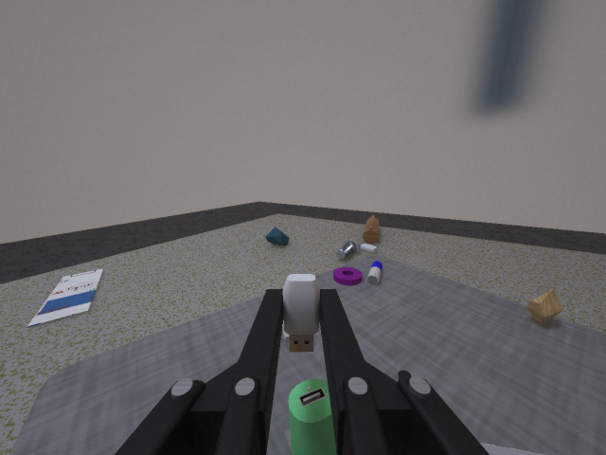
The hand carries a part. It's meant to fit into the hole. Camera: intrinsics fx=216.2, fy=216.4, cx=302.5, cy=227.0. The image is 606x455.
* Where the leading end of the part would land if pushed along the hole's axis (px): (303, 396)
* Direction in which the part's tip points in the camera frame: [0.00, 0.97, 0.22]
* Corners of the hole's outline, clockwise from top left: (299, 397), (320, 388), (325, 396), (303, 405)
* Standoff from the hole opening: 28.2 mm
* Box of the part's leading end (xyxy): [289, 345, 313, 352]
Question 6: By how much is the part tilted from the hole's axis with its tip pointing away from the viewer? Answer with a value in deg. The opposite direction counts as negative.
+3
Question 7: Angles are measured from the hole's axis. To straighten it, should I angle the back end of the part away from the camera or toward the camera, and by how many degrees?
Away from the camera, 3 degrees
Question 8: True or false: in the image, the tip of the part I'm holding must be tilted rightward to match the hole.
True
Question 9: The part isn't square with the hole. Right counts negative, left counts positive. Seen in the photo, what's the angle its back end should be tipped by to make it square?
2°
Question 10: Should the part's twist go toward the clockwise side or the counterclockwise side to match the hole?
counterclockwise
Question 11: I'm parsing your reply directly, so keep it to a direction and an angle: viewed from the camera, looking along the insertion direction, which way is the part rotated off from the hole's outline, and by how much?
clockwise 22°
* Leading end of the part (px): (301, 348)
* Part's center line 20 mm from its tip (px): (301, 313)
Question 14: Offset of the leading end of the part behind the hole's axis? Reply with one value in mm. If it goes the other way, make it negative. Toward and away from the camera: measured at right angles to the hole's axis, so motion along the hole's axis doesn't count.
+0.2
